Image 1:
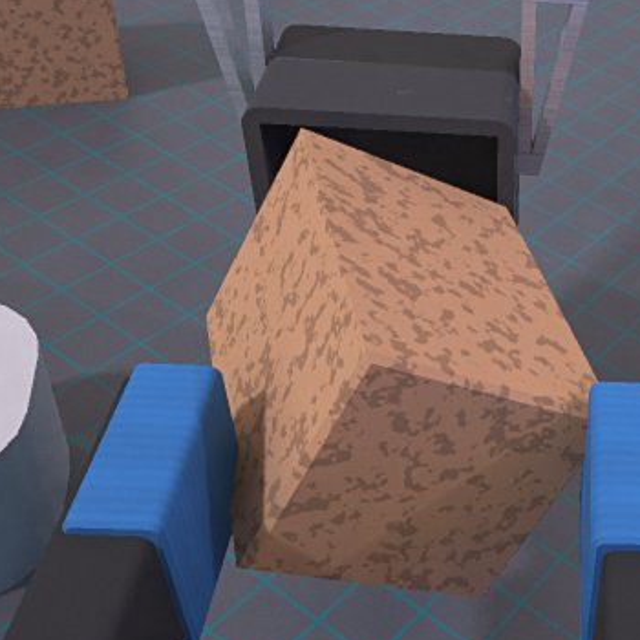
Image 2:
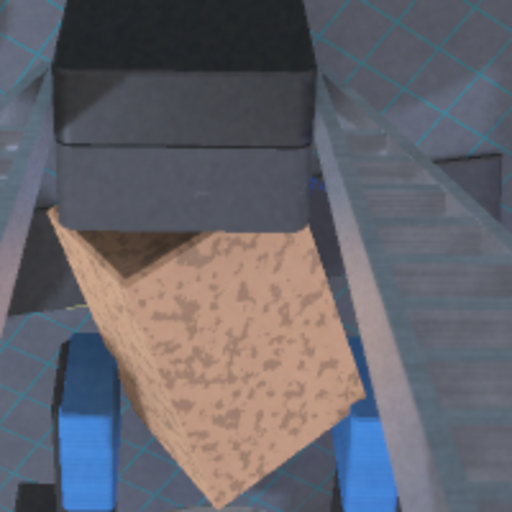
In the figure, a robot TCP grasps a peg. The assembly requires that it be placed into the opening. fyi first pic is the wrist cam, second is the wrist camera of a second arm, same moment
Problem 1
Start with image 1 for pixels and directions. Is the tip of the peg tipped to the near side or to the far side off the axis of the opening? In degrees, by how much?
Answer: far side, 7°
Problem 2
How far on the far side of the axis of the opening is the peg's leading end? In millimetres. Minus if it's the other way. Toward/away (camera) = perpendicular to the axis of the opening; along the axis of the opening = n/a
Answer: 1.5
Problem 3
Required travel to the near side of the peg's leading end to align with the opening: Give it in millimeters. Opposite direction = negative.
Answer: 1.5
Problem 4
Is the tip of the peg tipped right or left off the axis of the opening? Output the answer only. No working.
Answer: left
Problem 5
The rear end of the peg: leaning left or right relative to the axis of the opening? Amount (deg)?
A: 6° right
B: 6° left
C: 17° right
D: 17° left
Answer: C
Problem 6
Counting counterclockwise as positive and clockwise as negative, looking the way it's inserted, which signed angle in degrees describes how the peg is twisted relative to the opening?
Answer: -30°
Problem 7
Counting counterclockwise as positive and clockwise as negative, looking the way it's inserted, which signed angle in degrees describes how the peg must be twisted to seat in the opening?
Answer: 30°
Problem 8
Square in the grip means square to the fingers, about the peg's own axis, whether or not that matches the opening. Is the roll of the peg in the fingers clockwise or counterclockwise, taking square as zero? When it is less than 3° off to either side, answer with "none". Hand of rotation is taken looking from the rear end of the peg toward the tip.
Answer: clockwise
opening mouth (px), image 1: (386, 227)
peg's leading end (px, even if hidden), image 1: (358, 257)
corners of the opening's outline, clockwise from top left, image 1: (259, 123), (497, 136), (496, 316), (287, 307)
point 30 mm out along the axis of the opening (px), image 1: (355, 358)
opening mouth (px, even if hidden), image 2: (183, 161)
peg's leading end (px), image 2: (164, 194)
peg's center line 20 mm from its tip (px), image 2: (199, 286)
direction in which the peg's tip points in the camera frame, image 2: [-0.31, -0.88, -0.35]
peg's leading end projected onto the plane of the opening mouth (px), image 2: (164, 159)
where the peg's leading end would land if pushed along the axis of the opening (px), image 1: (365, 229)
